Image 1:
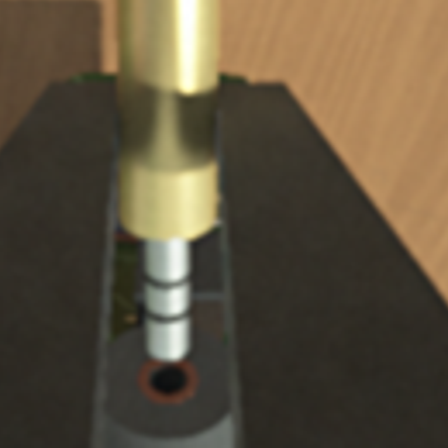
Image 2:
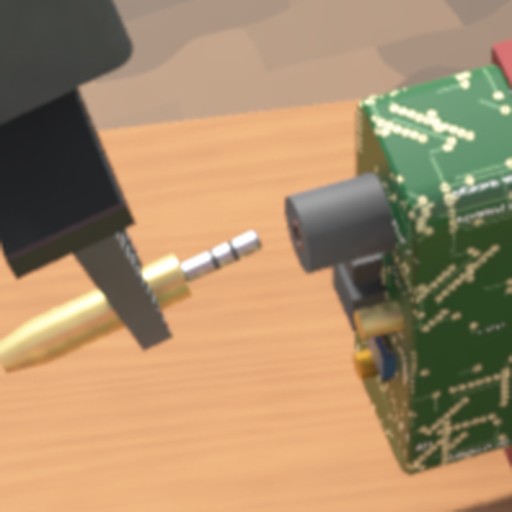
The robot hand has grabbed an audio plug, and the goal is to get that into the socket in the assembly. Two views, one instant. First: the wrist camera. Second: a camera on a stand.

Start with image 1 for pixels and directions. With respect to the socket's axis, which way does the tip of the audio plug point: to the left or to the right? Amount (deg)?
right, 1 degree
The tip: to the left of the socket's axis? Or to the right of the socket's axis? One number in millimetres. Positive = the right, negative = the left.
0
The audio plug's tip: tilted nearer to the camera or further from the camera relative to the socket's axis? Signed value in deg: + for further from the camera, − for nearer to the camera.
-15
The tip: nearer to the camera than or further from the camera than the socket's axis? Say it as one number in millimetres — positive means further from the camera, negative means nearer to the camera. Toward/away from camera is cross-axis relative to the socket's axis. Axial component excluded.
-2
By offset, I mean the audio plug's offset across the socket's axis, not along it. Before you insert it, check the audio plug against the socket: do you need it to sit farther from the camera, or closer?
Farther
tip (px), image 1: [167, 351]
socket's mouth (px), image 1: [168, 379]
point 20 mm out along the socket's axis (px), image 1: [171, 231]
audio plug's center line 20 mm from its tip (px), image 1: [167, 150]
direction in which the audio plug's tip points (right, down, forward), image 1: [0.00, 0.91, 0.41]
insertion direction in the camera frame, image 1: [-0.01, 0.77, 0.63]
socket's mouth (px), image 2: [297, 235]
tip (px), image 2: [259, 239]
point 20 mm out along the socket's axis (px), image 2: [183, 266]
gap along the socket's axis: 7 mm
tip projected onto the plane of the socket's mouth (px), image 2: [297, 228]
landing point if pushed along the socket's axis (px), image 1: [166, 396]
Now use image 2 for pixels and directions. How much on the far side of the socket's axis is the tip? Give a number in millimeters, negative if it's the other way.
-2
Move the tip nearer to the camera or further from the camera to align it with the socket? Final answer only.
further
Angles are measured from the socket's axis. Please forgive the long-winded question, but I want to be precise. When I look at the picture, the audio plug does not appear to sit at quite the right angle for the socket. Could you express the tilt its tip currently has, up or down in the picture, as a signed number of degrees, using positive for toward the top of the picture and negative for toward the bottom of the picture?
+9°
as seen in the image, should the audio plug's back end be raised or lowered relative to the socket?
it should be raised.
